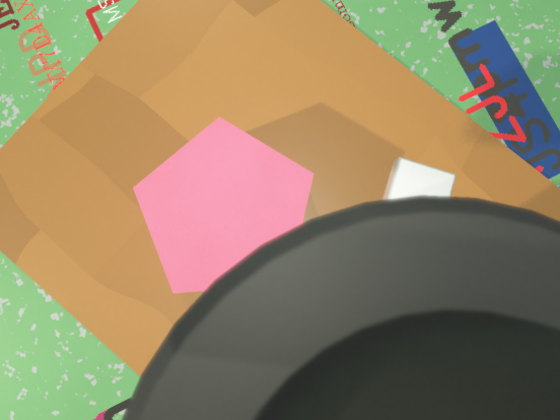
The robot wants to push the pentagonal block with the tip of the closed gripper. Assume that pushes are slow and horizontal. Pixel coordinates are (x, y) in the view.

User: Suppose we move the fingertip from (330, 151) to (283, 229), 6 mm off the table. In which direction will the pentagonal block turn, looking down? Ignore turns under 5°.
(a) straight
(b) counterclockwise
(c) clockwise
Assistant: c
